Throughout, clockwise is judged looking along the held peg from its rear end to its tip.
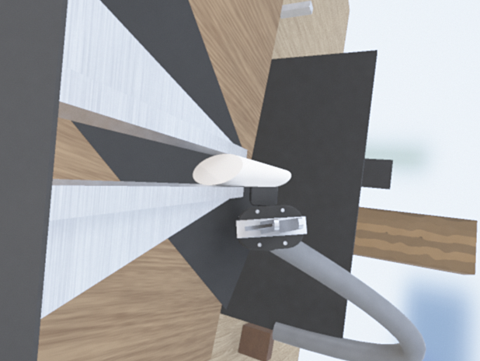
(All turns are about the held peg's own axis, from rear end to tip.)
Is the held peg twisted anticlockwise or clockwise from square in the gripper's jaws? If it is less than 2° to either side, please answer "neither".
anticlockwise
